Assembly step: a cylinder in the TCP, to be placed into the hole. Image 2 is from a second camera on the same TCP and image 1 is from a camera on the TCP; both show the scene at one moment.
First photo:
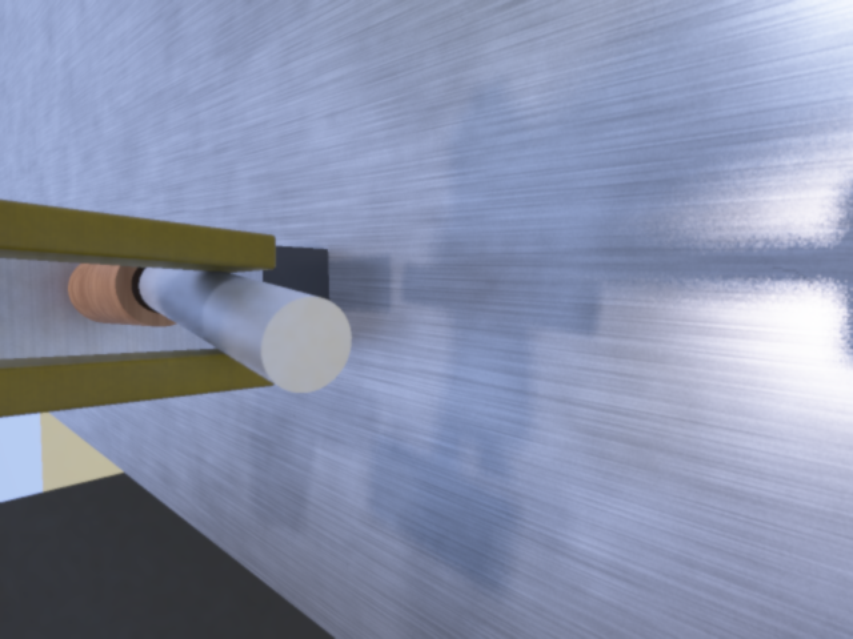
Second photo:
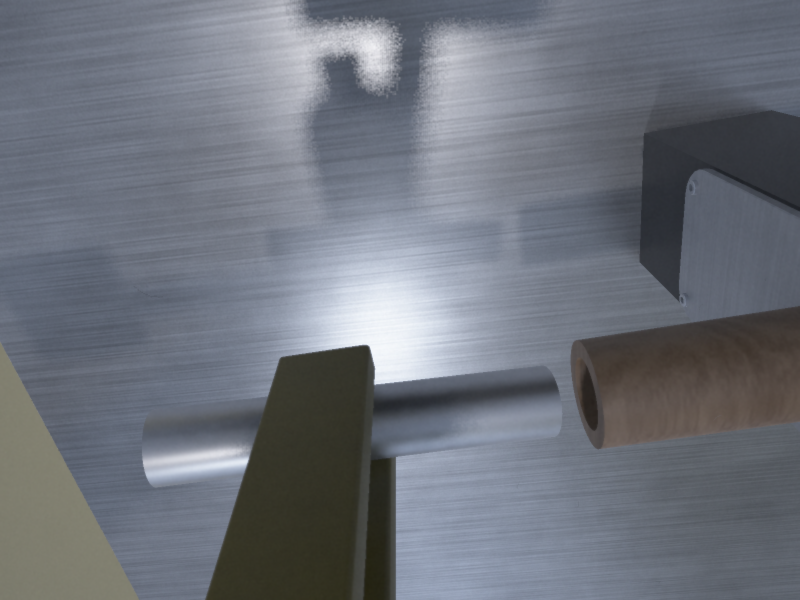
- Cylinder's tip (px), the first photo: [170, 285]
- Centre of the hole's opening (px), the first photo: [161, 285]
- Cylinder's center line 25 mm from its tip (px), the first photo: [198, 297]
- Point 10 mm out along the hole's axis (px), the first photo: [176, 284]
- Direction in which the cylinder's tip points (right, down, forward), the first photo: [-0.65, -0.16, 0.75]
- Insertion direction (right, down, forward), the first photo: [-0.75, -0.01, 0.67]
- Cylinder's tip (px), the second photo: [547, 400]
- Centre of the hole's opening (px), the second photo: [586, 393]
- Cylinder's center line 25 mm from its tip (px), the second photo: [433, 414]
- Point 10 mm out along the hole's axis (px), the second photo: [539, 400]
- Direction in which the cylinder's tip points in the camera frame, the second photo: [0.99, -0.10, 0.11]
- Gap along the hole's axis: 8 mm
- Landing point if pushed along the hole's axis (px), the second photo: [587, 395]
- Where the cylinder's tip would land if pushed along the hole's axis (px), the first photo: [158, 286]
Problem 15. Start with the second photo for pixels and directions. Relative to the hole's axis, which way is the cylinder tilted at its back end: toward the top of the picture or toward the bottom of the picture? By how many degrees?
1 deg up
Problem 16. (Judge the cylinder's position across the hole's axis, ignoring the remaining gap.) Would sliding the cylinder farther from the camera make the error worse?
No
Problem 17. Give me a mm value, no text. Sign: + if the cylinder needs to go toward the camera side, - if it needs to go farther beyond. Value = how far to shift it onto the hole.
-1
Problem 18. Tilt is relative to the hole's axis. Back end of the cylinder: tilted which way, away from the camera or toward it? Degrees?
Toward the camera, 11°
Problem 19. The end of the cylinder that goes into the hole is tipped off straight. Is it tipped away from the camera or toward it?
away
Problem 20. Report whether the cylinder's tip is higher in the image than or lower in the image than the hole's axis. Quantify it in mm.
0 mm
